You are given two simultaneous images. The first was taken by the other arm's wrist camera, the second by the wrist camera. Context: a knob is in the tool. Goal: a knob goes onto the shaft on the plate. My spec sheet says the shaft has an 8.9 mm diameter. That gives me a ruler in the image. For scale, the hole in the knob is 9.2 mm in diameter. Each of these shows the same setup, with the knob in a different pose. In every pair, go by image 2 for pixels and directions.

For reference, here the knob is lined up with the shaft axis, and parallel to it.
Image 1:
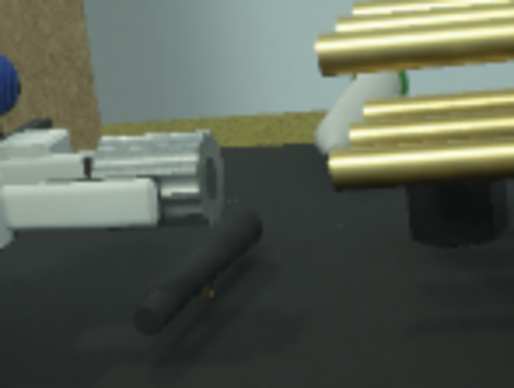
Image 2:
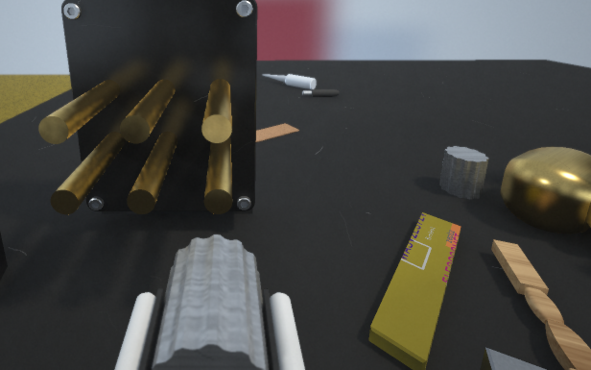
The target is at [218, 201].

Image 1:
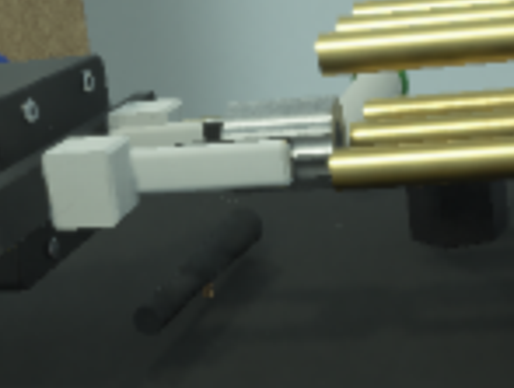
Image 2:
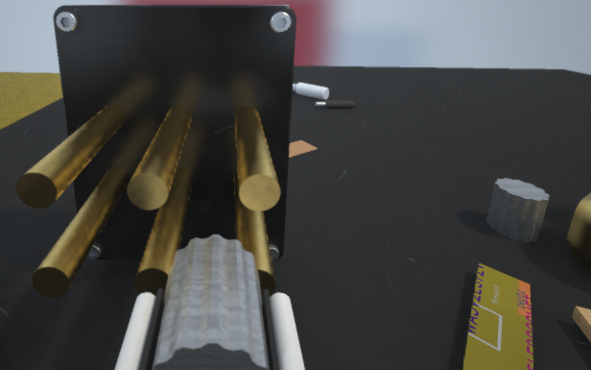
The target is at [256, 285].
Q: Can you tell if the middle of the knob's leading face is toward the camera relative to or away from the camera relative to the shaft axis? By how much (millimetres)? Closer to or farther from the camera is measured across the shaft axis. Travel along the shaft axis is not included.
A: toward, 4.1 mm
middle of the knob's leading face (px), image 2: [213, 272]
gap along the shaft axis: 0.3 mm

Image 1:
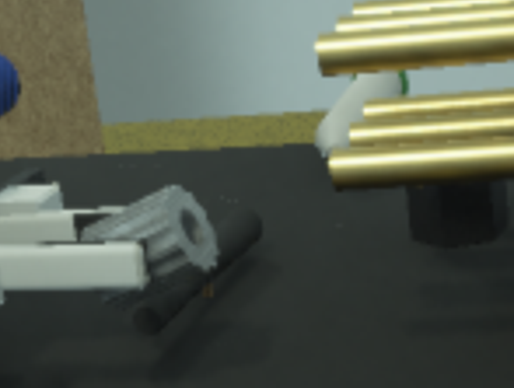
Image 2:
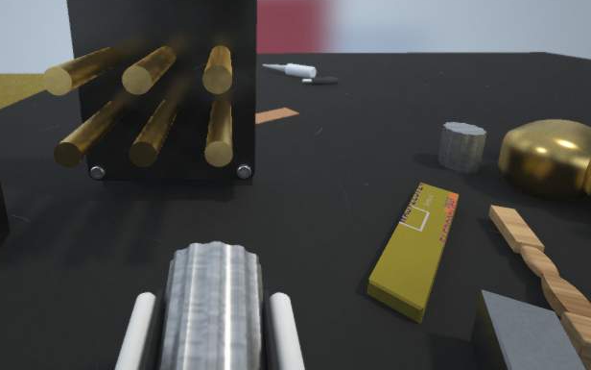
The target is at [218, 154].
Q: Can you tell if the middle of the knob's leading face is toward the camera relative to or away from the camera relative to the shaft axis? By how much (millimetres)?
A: away, 10.7 mm
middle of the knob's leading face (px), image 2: [215, 264]
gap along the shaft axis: 32.7 mm

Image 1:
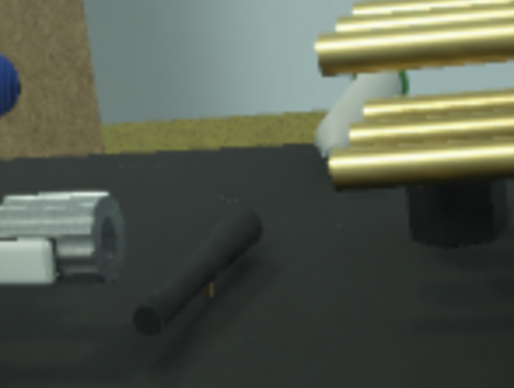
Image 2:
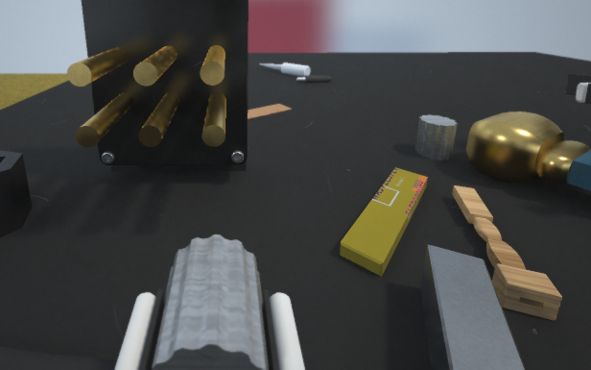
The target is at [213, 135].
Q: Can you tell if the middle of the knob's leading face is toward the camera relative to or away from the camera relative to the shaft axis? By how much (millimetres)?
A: away, 11.3 mm
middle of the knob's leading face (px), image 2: [214, 272]
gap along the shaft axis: 51.3 mm

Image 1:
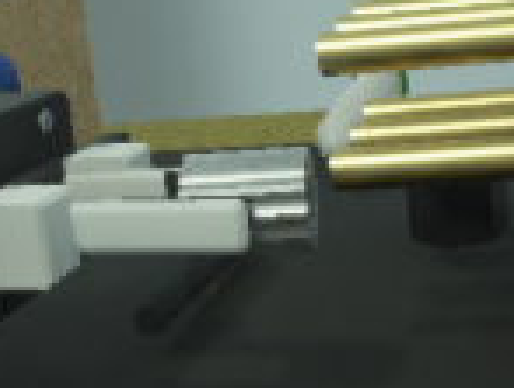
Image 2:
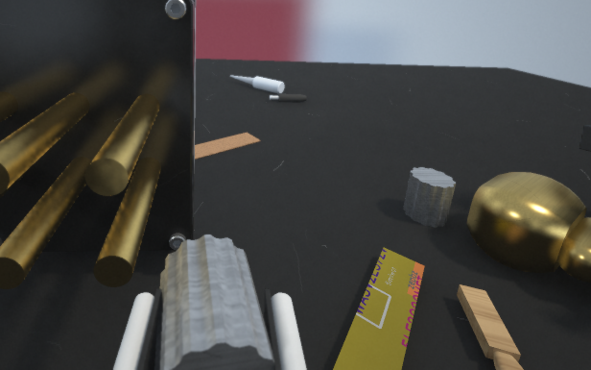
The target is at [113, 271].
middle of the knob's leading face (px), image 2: [205, 272]
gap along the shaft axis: 1.0 mm
